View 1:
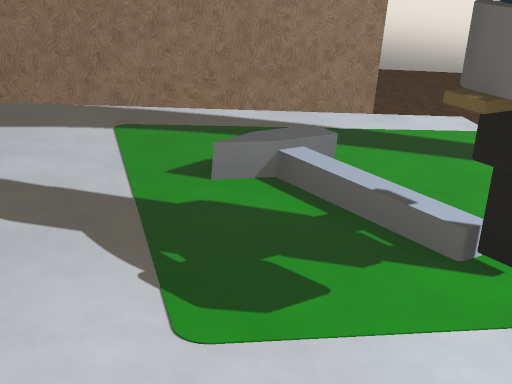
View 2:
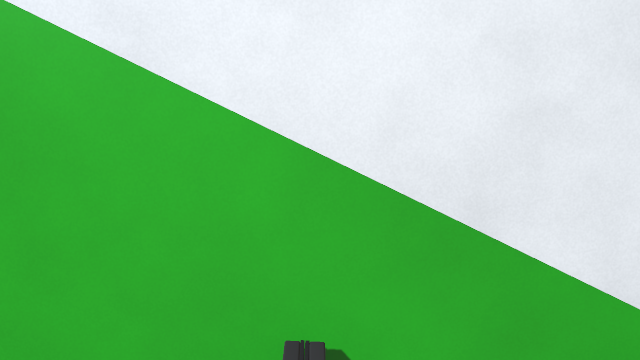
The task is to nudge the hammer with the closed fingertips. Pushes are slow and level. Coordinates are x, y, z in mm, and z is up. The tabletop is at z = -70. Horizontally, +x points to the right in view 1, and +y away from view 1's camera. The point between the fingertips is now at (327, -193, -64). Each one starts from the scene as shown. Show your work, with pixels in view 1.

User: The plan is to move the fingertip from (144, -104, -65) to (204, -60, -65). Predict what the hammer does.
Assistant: Center of mass: (289, 155)
Path: (173, 180) to (266, 167)
Looking along the push, its line passes 2 mm left of the center of mass.
The fingertip meets that side 75° from head-on, so it slides along it, and the force ends up left of the center of mass.
That turns it clockwise.
Answer: It slides, and turns clockwise by about 5° (seen from above).

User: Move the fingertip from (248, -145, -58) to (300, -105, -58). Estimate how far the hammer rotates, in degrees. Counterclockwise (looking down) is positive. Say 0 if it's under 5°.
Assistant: Center of mass: (289, 155)
Path: (343, 205) to (417, 190)
Looking along the push, its line passes 91 mm right of the center of mass.
Pushing on the right turns it counterclockwise.
Answer: 30

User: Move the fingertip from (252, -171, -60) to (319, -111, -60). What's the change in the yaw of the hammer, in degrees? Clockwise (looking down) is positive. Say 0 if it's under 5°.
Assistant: Center of mass: (289, 155)
Path: (356, 226) to (450, 199)
Looking along the push, its line passes 111 mm right of the center of mass.
Pushing on the right turns it counterclockwise.
Answer: -31
